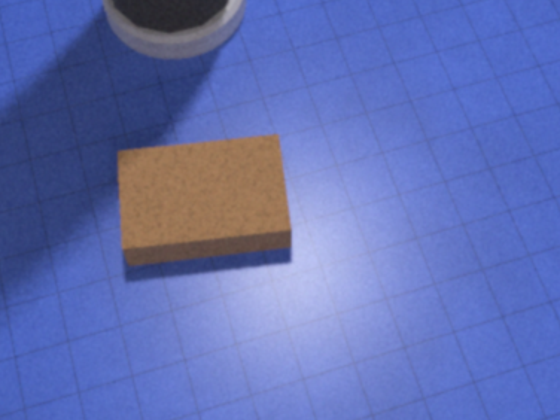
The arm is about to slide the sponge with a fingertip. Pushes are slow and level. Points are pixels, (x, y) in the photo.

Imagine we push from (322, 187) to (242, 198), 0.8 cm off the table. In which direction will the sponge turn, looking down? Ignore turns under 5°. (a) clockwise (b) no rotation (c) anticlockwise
b
